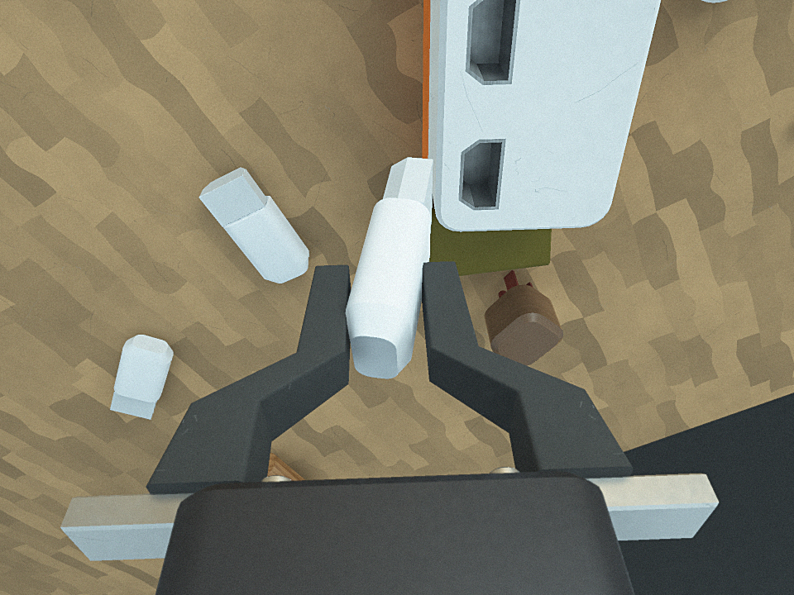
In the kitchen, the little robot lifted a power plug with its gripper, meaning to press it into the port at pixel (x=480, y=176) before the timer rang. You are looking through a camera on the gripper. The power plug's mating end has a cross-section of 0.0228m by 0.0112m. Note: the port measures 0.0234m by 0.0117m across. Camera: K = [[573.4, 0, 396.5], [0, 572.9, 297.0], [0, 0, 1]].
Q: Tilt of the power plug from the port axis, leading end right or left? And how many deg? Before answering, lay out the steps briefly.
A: Leading end at (412, 189)
50 mm back along its center line: (379, 336)
If it were straight, that would be at (424, 301)
The difference has a component of 55.6 px left
At about 4.48 px/mm, that's 55.6 / 4.48 = 12.4 mm
Its rear end leans asin(12.4 / 50) = 14° that way, so its leading end points right
=> 14° right

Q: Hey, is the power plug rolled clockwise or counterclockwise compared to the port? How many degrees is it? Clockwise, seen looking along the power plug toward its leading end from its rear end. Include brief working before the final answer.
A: Across its leading end, its midline runs from (392, 187) to (432, 191)
Matched to the port, that would run from (392, 187) to (432, 191)
So it's rolled about 0°
=> 0°

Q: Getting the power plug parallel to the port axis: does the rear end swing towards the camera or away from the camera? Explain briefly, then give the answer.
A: Leading end at (412, 189)
50 mm back along its center line: (379, 336)
If it were straight, that would be at (424, 301)
The difference has a component of 31.8 px away from the camera
At about 3.46 px/mm, that's 31.8 / 3.46 = 9.2 mm
Its rear end leans asin(9.2 / 50) = 11° that way, so its leading end points towards the camera
=> Towards

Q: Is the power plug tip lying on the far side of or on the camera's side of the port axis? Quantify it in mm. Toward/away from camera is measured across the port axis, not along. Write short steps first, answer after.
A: Leading end at (412, 189), port at (480, 176)
Gap along the axis ≈ 28.0 mm
Pushed straight in, it lands at (408, 147)
Its miss has a component of 45.1 px towards the camera
Scale that way ≈ 2.81 px/mm
Offset = 45.1 / 2.81 = 16.0 mm
=> 16.0 mm to the camera's side
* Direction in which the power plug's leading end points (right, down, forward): [0.17, -0.78, 0.60]
